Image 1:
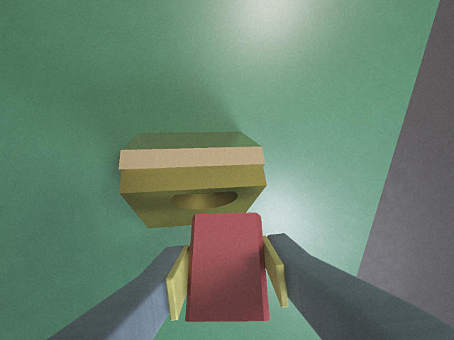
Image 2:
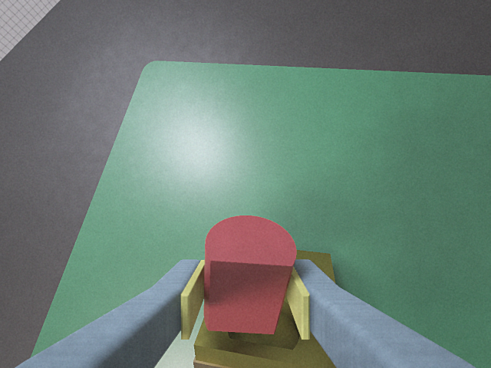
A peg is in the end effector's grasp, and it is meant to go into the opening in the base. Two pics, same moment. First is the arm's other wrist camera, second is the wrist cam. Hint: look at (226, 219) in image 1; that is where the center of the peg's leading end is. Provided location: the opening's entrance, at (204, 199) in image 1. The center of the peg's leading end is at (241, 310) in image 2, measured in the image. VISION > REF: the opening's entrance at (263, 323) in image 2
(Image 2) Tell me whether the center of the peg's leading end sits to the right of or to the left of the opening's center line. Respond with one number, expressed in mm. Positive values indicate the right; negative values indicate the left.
-10
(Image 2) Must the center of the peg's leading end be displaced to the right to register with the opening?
Yes
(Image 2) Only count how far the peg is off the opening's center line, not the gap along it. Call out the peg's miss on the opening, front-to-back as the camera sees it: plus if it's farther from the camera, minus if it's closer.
-4 mm
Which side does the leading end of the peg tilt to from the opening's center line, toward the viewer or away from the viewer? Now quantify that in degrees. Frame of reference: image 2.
Away, 5°
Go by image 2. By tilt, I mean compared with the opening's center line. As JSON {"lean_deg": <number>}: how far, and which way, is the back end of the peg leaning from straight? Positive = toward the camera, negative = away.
{"lean_deg": 5}
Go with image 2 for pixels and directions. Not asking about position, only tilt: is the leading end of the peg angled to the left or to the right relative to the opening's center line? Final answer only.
Left
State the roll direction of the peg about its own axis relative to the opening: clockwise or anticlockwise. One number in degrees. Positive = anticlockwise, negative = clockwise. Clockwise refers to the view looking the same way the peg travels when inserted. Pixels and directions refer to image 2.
11
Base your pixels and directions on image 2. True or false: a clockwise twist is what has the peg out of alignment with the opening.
False
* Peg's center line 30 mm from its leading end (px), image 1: (227, 294)
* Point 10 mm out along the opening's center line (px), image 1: (205, 219)
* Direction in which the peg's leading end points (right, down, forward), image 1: [-0.01, -0.87, 0.50]
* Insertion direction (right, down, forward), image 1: [-0.11, -0.90, 0.42]
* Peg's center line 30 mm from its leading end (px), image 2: (248, 260)
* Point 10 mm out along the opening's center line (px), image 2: (264, 307)
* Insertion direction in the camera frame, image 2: [0.00, 0.91, 0.42]
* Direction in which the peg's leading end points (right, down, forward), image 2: [-0.09, 0.86, 0.50]
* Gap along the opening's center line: 12 mm
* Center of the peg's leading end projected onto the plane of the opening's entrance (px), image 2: (241, 329)
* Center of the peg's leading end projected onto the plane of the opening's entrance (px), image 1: (223, 195)
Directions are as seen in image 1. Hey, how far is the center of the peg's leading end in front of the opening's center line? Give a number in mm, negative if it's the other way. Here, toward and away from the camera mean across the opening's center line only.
4
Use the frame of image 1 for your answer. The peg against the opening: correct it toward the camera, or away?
away
